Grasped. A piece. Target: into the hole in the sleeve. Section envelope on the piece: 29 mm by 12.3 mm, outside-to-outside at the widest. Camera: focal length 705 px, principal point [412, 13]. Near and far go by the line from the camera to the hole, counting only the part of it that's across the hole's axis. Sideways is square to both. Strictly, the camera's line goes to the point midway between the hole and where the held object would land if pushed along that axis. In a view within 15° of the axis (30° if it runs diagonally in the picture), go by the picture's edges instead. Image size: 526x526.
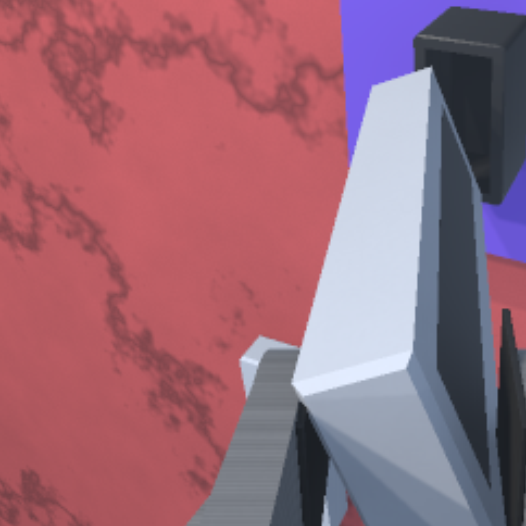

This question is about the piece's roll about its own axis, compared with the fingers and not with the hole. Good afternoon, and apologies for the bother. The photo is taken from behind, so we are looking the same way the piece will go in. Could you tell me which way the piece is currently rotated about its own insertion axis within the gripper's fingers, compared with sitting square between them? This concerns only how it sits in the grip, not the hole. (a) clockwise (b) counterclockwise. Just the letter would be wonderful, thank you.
b

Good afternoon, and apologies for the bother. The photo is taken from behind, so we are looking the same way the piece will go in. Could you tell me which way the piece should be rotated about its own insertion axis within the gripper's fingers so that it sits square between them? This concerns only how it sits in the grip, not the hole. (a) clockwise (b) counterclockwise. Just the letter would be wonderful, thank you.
a

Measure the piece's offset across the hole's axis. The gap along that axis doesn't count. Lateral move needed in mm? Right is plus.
2.6 mm

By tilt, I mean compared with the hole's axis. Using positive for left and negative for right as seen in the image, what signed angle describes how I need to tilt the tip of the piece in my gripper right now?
-16°

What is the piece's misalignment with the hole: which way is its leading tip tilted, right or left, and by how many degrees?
Left, 16 degrees

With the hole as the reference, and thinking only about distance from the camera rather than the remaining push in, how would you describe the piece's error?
Further from the camera than the target

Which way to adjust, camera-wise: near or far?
Near.

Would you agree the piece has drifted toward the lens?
No

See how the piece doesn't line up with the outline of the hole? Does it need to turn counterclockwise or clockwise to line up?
clockwise

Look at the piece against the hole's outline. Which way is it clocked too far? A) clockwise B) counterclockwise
B

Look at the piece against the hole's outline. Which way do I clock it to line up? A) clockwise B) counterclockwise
A

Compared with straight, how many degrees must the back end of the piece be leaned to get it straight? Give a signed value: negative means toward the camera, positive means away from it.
+15°

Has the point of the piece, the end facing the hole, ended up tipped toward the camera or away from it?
Away from it

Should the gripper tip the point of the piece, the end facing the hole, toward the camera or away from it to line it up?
Toward the camera
